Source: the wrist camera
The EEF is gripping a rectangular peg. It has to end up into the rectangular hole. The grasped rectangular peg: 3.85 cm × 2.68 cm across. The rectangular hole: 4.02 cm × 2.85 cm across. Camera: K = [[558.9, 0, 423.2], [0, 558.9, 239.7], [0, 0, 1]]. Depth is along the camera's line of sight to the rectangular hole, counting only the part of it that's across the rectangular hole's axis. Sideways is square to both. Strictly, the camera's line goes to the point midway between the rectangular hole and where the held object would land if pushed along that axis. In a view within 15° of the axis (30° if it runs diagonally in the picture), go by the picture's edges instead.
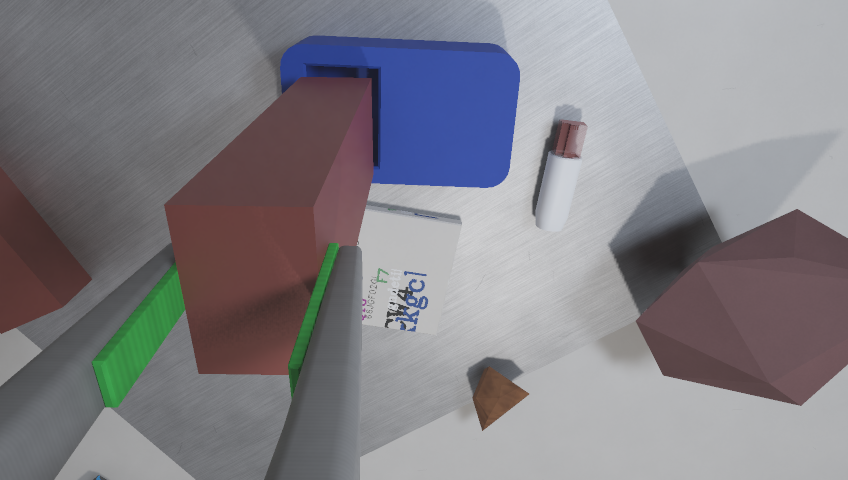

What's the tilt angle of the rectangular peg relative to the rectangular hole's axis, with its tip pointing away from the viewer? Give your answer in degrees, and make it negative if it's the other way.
0
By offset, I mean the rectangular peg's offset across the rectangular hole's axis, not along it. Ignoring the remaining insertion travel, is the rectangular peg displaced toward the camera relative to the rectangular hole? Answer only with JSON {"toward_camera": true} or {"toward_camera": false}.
{"toward_camera": false}
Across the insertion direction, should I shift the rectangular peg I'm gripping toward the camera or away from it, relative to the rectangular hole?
I should shift it toward the camera.
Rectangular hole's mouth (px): (343, 118)
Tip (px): (338, 127)
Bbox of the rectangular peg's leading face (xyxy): [300, 76, 373, 174]
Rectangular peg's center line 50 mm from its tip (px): (317, 169)
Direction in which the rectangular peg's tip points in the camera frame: [0.00, -0.45, 0.90]
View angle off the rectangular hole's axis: 16°
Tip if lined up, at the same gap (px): (340, 123)
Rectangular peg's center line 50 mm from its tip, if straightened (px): (317, 168)
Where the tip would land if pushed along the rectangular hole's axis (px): (341, 122)
